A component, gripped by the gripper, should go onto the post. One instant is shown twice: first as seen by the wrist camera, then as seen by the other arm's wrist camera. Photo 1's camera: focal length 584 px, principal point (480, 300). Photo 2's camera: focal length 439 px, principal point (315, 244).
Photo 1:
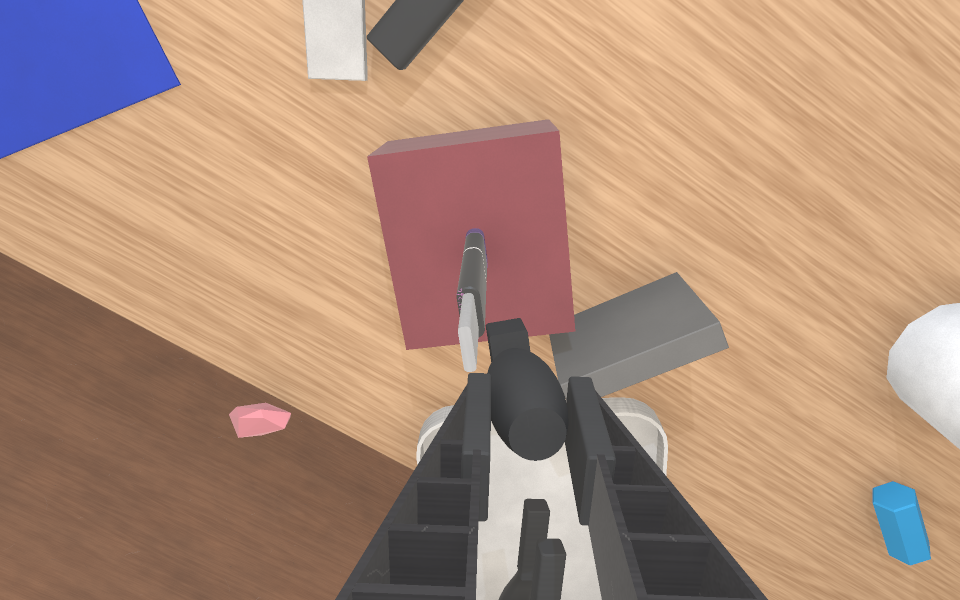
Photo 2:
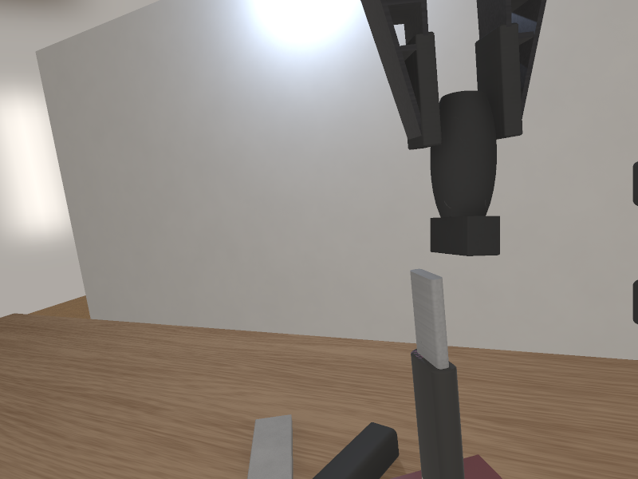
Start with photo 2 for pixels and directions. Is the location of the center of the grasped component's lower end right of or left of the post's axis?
right

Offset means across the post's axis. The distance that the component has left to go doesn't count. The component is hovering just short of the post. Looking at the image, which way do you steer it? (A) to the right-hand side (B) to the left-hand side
B

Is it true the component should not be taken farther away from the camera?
Yes

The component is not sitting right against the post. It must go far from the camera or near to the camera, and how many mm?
Near to the camera, by 5.4 mm.

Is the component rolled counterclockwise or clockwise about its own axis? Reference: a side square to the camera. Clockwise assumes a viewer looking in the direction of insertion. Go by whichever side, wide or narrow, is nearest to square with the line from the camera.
counterclockwise

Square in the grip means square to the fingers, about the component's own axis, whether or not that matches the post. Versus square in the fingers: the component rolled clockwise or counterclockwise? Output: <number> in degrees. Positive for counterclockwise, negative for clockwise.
10

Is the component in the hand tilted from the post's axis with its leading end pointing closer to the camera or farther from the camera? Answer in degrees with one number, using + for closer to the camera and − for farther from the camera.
8

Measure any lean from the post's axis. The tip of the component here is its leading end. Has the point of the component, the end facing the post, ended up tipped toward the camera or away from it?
Toward the camera

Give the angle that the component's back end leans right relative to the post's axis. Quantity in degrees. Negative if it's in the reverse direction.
4

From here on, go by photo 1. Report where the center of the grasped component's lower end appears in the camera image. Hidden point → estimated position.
(508, 355)

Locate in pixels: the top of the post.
(467, 349)

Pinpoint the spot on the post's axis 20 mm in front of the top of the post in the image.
(464, 379)

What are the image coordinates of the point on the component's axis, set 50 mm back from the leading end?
(536, 430)

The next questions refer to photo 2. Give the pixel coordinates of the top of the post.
(425, 273)

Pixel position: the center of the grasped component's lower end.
(462, 253)

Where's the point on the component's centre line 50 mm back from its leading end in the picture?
(462, 103)

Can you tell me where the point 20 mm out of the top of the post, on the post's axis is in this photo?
(420, 214)

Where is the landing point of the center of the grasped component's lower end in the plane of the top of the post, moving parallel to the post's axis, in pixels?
(463, 268)

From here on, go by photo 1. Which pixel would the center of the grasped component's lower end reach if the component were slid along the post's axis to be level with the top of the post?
(507, 348)
